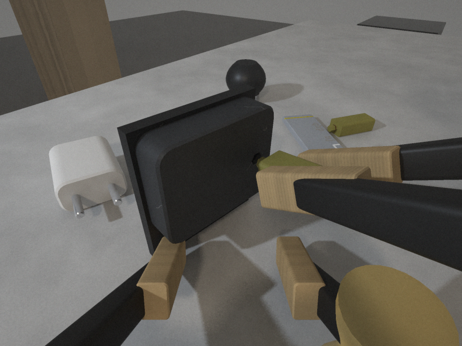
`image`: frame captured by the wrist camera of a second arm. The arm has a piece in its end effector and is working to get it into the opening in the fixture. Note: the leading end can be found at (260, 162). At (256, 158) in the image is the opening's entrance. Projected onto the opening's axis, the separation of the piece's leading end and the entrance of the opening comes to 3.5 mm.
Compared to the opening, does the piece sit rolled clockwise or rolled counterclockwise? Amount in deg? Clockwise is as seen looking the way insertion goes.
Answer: Can't tell exactly from this view: probably between 16.0° clockwise and 19.0° counterclockwise. I'd look again from closer, or from another side.
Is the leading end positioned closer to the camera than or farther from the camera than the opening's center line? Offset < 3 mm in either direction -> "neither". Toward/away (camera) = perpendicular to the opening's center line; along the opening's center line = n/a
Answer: neither
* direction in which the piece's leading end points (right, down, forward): [-0.66, -0.34, 0.68]
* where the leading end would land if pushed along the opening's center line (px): (254, 159)
